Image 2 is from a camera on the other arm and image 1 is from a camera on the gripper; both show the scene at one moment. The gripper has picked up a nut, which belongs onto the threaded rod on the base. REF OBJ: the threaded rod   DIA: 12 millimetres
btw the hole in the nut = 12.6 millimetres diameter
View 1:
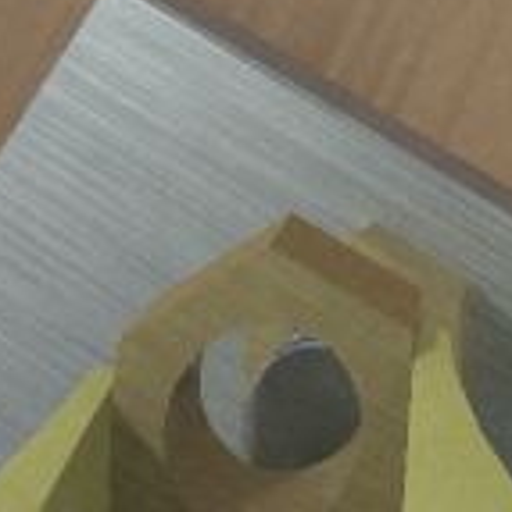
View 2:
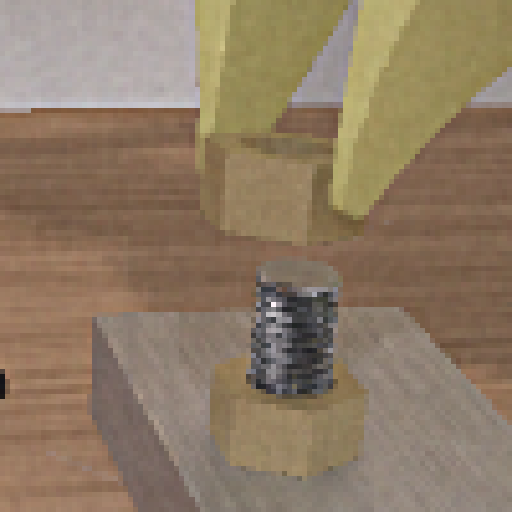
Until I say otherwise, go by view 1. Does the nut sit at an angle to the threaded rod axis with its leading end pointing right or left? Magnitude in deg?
left, 4 deg

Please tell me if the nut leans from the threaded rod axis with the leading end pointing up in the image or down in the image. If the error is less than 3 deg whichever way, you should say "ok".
up

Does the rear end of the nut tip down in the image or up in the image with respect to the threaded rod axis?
down

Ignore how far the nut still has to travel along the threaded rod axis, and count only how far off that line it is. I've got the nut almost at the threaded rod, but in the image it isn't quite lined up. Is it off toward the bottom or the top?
top

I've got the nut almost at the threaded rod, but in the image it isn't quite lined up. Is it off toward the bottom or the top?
top

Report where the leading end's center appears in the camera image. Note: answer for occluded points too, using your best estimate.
[288, 374]

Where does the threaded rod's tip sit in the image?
[314, 424]

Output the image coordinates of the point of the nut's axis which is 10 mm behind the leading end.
[263, 429]

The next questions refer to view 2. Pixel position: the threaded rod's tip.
[299, 272]

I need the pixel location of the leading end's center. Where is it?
[280, 225]

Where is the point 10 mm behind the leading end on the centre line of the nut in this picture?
[287, 148]

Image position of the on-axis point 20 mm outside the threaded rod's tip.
[313, 125]

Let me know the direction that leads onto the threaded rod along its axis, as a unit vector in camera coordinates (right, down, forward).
[-0.10, 0.86, 0.50]

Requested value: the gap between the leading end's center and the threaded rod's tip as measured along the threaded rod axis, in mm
7.6 mm

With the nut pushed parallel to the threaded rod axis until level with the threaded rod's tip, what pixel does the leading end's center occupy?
[275, 281]

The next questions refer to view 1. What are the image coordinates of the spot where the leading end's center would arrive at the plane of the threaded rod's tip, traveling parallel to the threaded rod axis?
[311, 348]

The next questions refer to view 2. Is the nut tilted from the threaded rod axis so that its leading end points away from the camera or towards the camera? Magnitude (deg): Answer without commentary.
towards, 6 deg

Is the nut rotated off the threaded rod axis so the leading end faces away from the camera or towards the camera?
towards

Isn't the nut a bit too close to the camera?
Yes

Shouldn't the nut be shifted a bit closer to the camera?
No
